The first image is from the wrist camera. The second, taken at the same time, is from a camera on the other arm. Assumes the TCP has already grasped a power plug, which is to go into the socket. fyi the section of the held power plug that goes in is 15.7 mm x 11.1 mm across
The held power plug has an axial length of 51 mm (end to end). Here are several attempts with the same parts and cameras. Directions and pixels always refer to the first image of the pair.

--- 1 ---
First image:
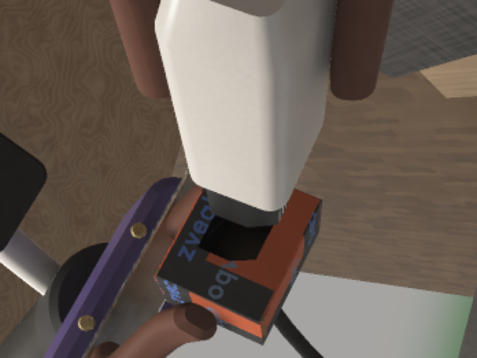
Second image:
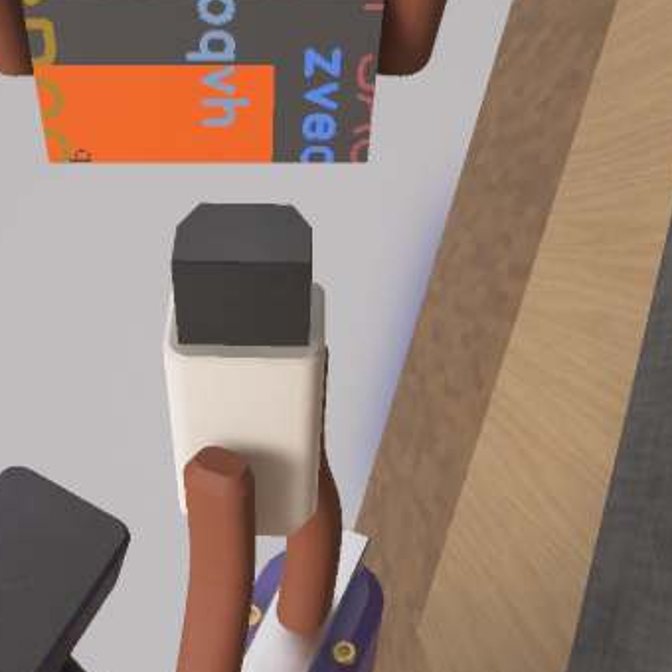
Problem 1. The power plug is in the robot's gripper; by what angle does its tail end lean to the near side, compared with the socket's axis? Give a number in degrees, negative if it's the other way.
-1

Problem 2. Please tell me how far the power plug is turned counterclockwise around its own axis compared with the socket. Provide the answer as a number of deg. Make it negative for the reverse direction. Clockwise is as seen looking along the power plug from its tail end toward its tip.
3

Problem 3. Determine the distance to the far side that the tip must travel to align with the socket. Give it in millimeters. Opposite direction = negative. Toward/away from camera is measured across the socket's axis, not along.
2

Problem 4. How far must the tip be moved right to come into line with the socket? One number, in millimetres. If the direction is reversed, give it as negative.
-4
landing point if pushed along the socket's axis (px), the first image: [263, 231]
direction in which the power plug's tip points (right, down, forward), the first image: [-0.01, 0.28, 0.96]

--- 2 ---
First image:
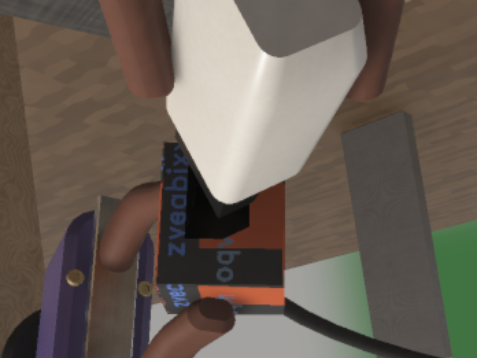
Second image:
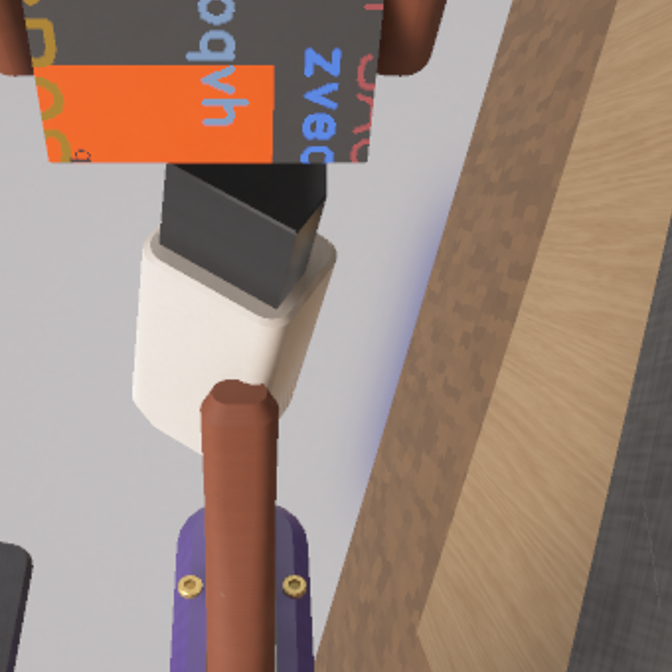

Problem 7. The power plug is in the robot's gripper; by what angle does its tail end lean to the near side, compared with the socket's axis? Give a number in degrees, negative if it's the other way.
10

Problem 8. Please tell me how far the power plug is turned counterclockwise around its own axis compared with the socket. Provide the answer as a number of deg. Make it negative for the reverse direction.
30

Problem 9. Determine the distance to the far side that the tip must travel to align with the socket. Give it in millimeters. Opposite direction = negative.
-2

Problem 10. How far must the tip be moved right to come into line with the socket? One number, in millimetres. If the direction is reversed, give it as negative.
-2
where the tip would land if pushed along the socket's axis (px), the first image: [228, 188]
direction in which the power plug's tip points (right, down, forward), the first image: [-0.20, 0.14, 0.97]

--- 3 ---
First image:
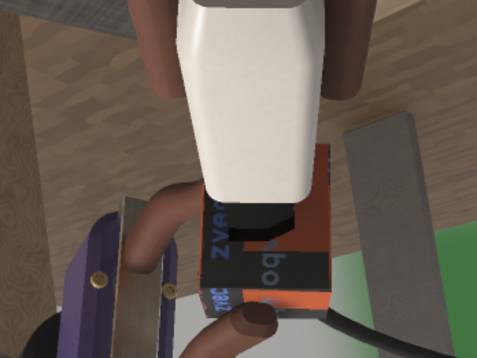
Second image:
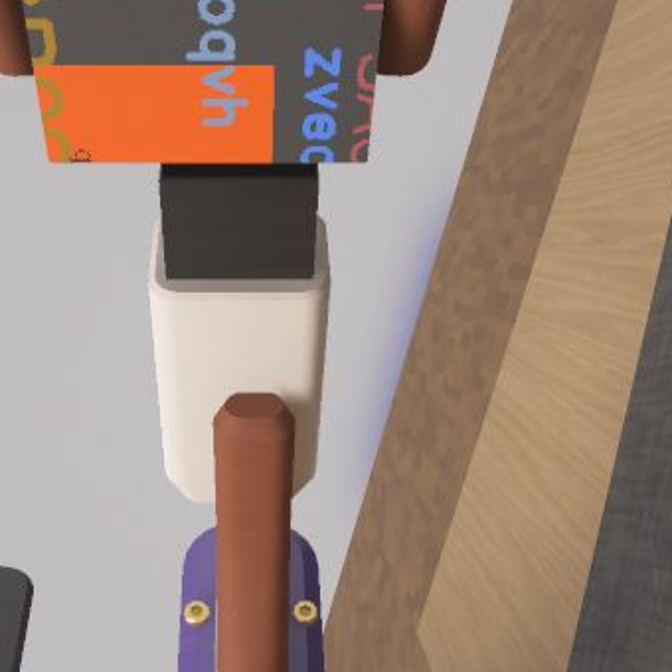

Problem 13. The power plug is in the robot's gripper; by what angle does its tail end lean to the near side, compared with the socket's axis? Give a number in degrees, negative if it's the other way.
0

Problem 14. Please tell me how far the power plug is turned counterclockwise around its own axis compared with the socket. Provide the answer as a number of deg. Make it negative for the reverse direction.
0

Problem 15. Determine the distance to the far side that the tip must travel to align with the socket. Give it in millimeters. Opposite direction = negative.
0

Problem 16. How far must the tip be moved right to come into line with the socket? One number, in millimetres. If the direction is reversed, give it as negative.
0
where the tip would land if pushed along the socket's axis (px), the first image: [261, 199]
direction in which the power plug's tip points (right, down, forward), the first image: [-0.01, 0.28, 0.96]
